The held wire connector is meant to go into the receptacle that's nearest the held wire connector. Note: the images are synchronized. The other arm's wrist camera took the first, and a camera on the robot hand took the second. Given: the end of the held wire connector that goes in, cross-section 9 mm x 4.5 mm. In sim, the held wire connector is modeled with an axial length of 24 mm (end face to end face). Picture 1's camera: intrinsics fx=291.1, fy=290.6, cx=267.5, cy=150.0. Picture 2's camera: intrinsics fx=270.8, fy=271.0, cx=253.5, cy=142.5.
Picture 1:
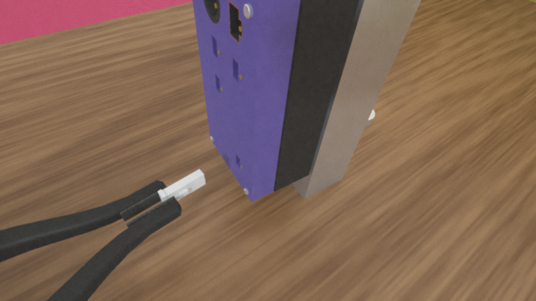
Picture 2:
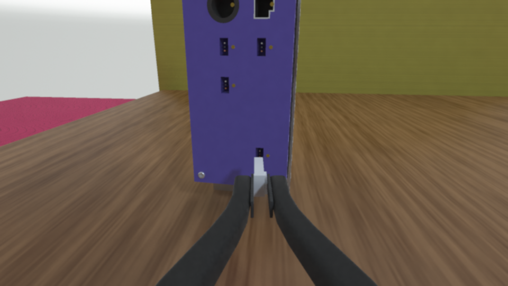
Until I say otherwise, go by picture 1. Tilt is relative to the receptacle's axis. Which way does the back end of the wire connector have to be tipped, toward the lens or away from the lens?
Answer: Away from the lens

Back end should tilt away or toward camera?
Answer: away

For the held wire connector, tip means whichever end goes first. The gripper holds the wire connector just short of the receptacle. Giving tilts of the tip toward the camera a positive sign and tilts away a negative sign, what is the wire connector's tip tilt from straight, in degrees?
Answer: -5.6°

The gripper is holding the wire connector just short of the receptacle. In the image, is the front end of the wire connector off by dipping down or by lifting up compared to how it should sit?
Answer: up

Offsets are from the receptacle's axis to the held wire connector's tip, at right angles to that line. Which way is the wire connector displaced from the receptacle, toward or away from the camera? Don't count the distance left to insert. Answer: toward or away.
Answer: toward

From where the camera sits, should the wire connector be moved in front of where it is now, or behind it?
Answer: behind

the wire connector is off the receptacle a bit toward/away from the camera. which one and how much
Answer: toward, 4.1 mm
